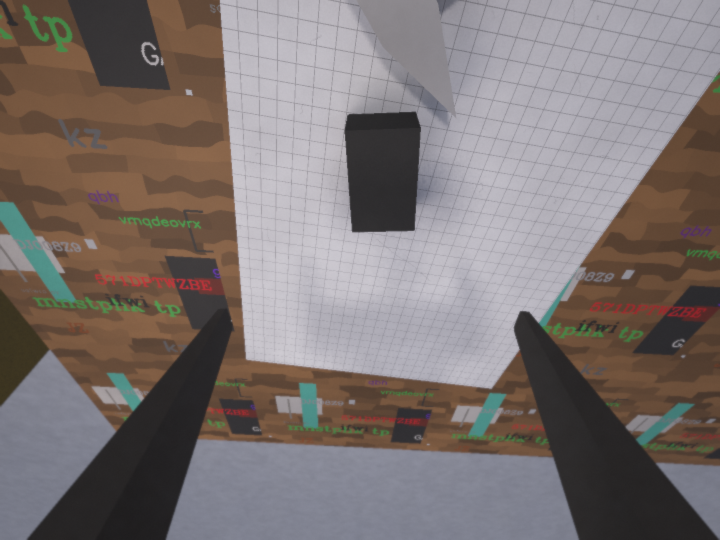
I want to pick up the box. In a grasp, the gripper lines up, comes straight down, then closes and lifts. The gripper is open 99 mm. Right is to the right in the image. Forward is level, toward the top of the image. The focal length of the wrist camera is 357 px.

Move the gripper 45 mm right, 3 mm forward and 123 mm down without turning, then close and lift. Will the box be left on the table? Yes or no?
Yes

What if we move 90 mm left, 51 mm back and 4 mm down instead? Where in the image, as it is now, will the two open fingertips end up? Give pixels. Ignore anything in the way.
[63, 382] and [279, 386]

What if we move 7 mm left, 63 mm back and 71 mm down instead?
[278, 300] and [440, 301]
